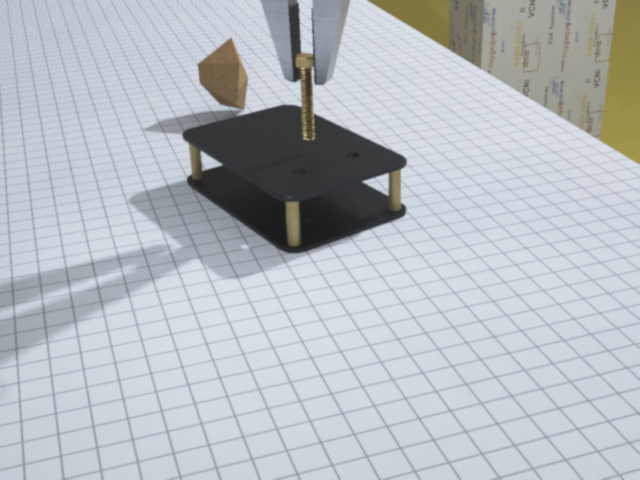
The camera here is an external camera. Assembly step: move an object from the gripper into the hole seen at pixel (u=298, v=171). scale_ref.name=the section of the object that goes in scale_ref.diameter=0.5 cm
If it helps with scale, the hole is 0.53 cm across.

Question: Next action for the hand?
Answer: Shift the object 4.6 mm left and 19.6 mm towards the camera. Then guide it straight in.
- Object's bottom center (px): (308, 138)
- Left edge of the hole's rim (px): (291, 171)
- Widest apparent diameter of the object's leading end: 12 px
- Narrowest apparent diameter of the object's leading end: 4 px
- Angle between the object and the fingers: 1 degree
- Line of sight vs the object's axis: 68 degrees
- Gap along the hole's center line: 5.8 mm
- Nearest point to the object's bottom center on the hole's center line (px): (298, 157)
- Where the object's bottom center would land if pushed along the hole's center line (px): (309, 151)
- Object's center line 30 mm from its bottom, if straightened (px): (305, 67)
